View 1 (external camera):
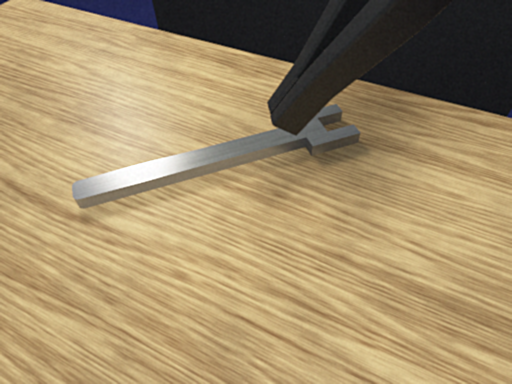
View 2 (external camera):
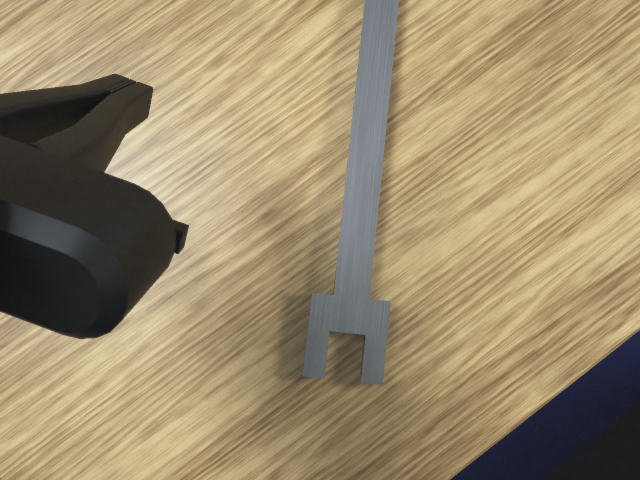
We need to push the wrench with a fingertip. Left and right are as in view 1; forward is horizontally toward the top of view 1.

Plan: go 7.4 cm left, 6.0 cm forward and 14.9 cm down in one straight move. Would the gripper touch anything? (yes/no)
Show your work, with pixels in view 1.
Path of the gripper's tip: (281, 118) to (192, 206)
Height above the table: 13.7 cm to -1.2 cm
After 15.9 cm, a finger hits the table at (206, 205).
Answer: yes
